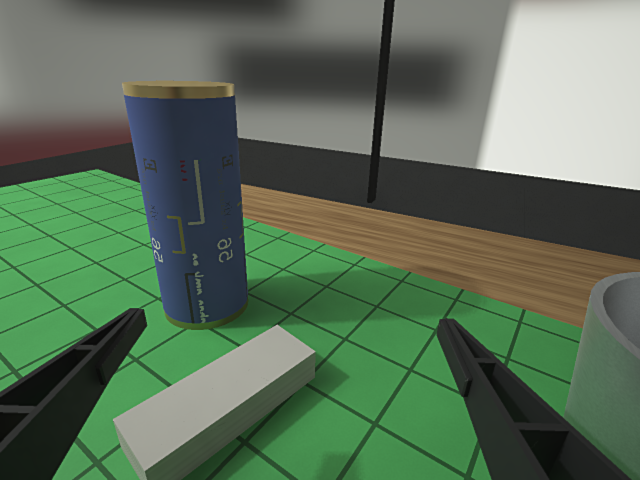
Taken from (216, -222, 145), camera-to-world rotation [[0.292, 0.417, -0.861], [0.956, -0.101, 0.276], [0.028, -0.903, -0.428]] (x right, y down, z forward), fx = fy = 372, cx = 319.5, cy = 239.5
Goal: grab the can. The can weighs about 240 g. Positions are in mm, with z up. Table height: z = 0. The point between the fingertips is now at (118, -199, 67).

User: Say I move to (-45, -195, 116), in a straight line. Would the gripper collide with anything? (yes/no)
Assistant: yes

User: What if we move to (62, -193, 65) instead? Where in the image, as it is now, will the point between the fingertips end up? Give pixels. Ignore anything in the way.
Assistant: (278, 251)

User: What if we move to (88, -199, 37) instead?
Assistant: (278, 335)

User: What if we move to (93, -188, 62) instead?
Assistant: (304, 289)

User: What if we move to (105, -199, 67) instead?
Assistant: (284, 300)
